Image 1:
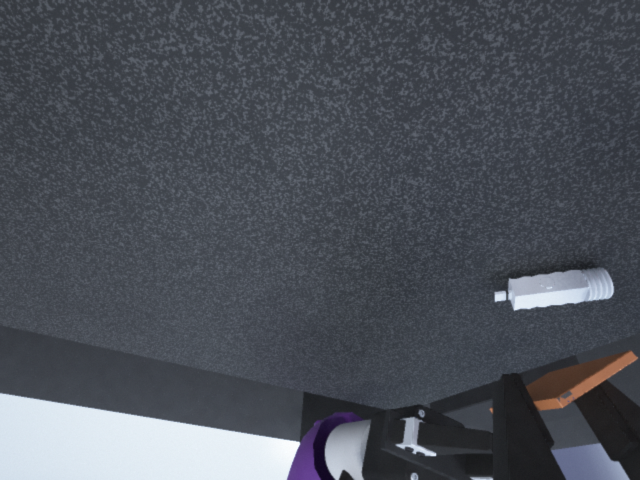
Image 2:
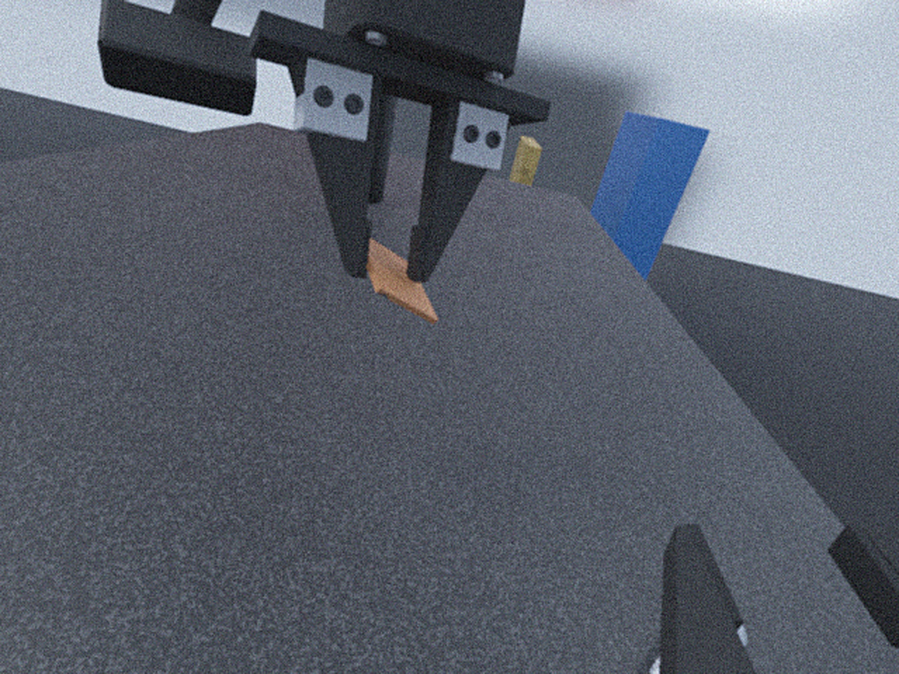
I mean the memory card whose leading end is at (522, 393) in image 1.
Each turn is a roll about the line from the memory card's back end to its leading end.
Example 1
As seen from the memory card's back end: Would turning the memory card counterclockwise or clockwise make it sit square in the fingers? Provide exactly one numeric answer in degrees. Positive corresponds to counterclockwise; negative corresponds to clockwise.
-26
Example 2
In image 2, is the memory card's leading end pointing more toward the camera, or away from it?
Toward
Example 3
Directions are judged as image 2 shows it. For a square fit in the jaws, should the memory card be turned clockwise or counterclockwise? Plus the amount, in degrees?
26 degrees counterclockwise
